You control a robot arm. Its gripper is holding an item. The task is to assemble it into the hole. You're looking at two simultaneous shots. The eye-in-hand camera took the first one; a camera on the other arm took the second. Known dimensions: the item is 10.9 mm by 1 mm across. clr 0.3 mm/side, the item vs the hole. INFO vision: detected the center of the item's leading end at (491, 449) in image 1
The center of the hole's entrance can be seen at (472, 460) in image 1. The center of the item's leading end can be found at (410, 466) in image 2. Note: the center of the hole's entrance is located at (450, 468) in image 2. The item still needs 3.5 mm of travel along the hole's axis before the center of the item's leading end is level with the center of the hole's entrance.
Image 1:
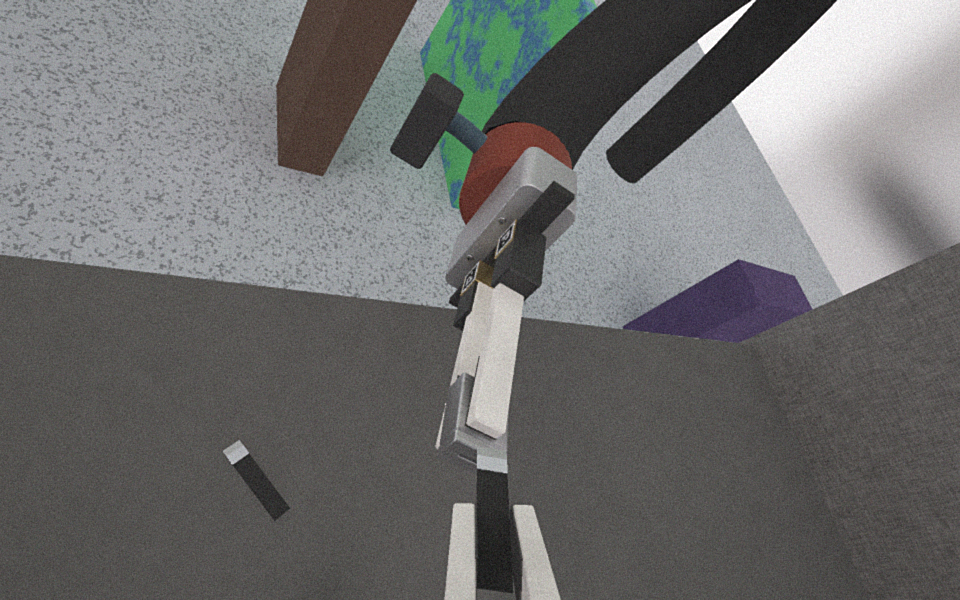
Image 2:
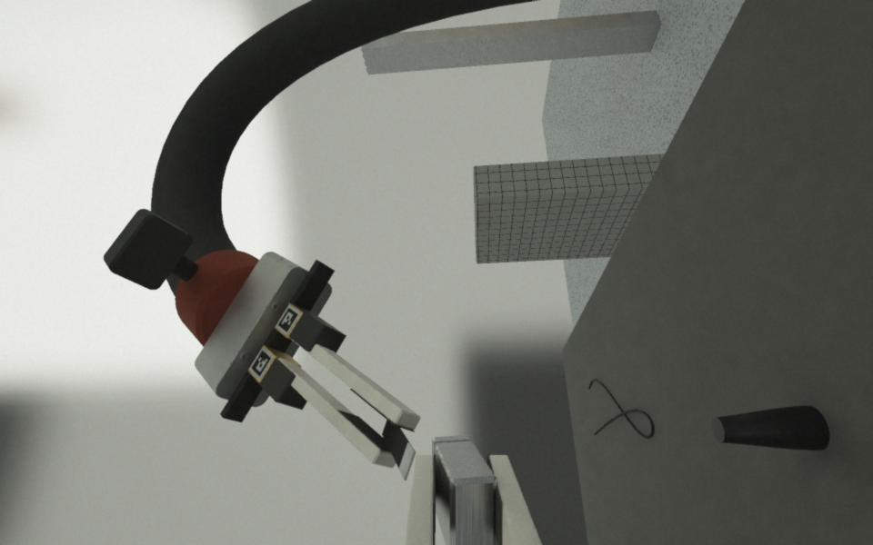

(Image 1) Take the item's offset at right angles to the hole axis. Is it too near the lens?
Yes

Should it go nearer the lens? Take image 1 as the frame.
No

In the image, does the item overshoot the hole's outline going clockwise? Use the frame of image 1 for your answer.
No.

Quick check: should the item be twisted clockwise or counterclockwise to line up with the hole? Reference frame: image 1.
clockwise

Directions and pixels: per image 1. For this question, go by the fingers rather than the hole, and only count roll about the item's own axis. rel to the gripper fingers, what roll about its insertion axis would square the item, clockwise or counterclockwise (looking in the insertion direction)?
counterclockwise

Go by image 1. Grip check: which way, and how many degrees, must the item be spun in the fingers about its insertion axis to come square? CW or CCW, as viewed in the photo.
CCW 11°

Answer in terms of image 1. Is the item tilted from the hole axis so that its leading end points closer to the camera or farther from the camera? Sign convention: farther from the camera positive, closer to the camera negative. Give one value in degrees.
+6

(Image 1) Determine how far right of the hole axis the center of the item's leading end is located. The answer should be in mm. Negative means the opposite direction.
+7.1

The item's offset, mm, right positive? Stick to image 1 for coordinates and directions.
7.1 mm

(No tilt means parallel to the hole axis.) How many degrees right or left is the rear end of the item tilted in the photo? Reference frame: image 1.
3° right.
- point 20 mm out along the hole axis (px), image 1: (467, 508)
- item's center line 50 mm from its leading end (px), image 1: (494, 584)
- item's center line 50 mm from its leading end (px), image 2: (386, 424)
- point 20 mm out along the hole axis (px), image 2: (441, 448)
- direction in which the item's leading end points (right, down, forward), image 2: [0.28, 0.00, -0.96]
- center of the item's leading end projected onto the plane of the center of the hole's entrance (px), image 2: (411, 469)
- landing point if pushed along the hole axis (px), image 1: (492, 441)

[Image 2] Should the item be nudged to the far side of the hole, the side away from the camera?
Yes

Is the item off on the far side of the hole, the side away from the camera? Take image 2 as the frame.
No

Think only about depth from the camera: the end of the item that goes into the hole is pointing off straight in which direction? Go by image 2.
Away from the camera

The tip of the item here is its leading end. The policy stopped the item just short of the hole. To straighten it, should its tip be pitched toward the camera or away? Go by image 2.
Its tip should be pitched toward the camera.
